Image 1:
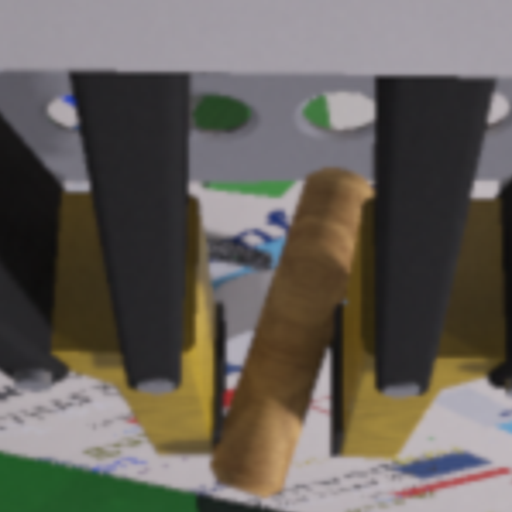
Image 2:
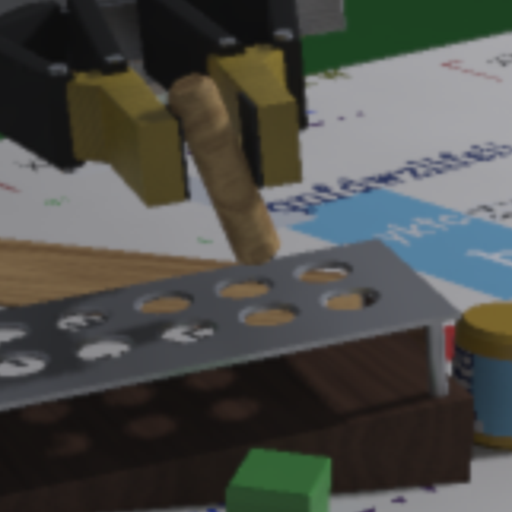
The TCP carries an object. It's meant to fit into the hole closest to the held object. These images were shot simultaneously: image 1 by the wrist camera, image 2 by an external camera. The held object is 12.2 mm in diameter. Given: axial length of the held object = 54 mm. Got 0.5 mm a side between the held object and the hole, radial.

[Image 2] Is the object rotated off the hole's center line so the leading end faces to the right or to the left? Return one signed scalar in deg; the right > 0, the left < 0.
15
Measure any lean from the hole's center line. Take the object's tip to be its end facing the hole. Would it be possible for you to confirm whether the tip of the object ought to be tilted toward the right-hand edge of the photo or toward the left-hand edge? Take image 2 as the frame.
It ought to be tilted toward the left-hand edge.
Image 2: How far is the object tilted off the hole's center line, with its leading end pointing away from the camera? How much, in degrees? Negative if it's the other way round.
13
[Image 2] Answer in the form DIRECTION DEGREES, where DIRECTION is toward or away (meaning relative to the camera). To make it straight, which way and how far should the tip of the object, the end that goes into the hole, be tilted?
toward 13
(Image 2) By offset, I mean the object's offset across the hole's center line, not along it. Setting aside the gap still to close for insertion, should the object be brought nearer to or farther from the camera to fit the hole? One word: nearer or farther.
nearer
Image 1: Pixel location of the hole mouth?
[340, 117]
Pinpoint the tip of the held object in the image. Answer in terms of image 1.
[345, 177]
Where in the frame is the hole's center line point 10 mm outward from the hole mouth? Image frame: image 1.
[340, 171]
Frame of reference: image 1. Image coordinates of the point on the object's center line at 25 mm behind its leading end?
[297, 321]
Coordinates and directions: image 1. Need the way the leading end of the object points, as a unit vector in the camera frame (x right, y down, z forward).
[0.31, -0.95, 0.09]
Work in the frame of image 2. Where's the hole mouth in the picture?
[269, 314]
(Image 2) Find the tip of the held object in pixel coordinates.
[260, 256]
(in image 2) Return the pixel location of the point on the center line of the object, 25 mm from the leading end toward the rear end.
[227, 177]
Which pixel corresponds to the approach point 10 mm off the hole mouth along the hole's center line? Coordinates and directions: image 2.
[265, 277]
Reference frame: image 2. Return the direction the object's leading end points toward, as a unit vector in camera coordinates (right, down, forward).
[0.32, 0.77, 0.56]
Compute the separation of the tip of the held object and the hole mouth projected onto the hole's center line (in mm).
13.9
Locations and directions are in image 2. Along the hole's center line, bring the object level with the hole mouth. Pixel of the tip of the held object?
[265, 306]
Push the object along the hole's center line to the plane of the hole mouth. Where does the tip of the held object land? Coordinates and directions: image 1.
[345, 101]
